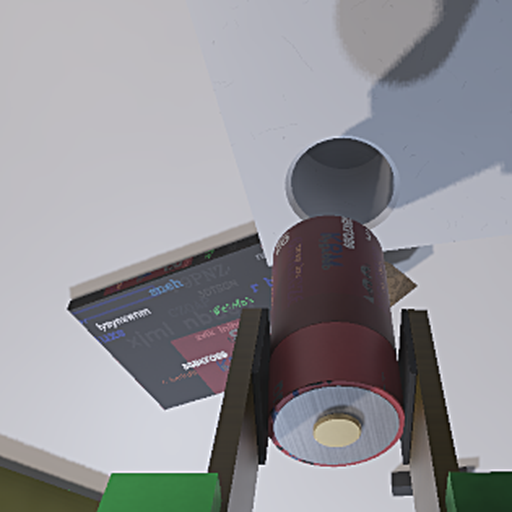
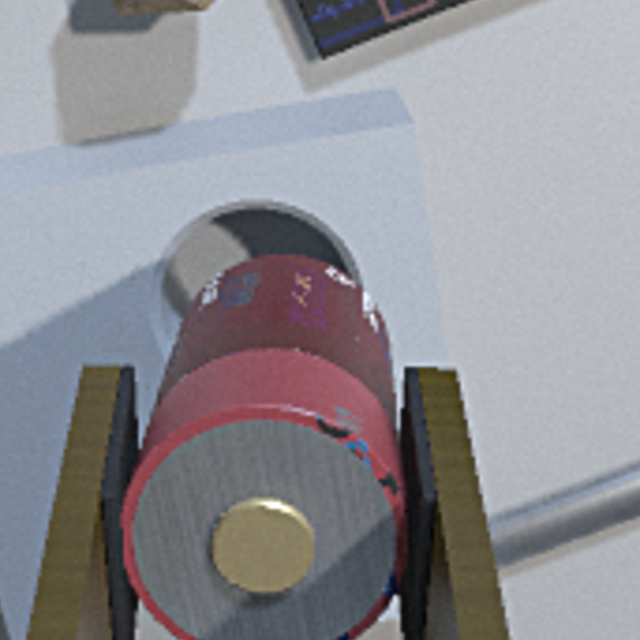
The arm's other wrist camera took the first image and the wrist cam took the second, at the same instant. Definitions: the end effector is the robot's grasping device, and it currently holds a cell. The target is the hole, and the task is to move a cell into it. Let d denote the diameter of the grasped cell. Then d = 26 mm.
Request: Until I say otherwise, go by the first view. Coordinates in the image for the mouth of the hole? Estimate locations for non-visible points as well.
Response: (343, 188)
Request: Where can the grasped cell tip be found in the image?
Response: (328, 260)
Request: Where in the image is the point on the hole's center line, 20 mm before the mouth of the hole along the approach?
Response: (343, 234)
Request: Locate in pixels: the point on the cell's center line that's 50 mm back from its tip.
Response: (337, 427)
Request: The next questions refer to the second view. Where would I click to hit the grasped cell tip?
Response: (283, 357)
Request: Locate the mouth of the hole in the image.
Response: (256, 305)
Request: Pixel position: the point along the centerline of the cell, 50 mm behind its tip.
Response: (263, 543)
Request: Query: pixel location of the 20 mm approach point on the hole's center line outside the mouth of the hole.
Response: (254, 351)
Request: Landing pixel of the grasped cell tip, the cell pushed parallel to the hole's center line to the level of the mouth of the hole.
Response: (282, 292)
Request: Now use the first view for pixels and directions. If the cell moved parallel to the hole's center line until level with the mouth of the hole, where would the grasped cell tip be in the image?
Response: (329, 194)
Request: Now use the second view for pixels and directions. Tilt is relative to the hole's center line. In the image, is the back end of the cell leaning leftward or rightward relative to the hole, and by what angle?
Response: Leftward, 2°
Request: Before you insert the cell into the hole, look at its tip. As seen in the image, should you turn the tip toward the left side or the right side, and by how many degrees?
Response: The left side, 2 degrees
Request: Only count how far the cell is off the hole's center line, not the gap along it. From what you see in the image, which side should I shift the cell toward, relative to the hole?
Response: The left
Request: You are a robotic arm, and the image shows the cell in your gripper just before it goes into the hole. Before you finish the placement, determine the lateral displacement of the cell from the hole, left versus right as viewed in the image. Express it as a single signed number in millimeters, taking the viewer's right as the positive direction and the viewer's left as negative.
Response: +4 mm
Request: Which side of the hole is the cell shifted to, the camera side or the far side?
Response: The camera side, 2 mm.
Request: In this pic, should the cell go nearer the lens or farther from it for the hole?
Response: Farther
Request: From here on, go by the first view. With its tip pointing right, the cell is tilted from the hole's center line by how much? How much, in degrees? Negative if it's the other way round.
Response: -2
